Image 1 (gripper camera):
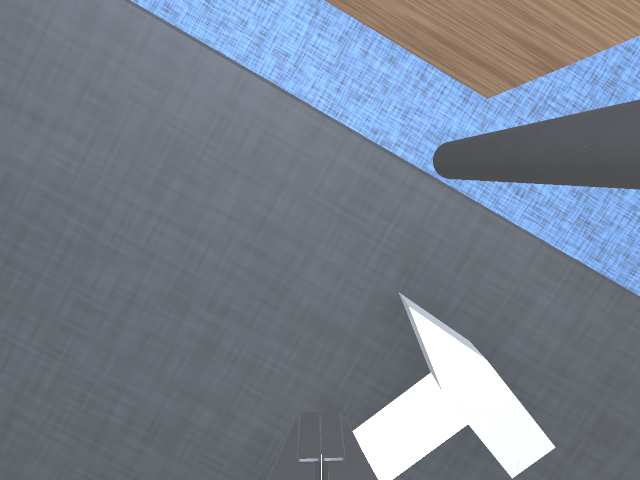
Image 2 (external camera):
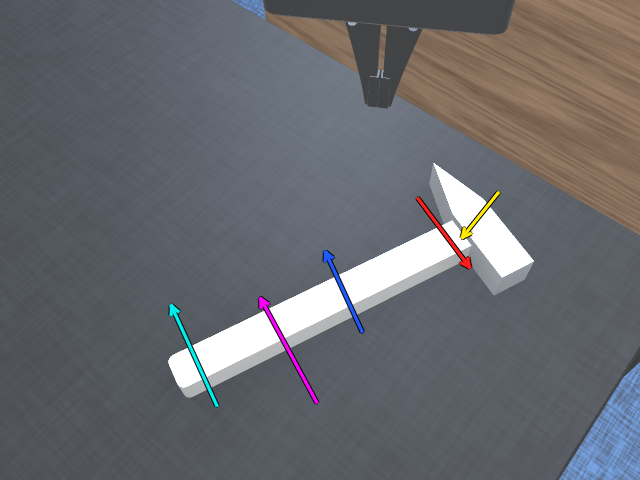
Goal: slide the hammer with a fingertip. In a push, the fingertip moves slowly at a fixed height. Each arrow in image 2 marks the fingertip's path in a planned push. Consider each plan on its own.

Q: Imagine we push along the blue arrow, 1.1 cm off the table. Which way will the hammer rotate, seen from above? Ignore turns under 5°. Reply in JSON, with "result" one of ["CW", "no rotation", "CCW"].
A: {"result": "CW"}

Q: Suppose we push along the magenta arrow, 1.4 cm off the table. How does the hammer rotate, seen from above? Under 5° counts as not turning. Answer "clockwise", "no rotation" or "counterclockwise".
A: clockwise
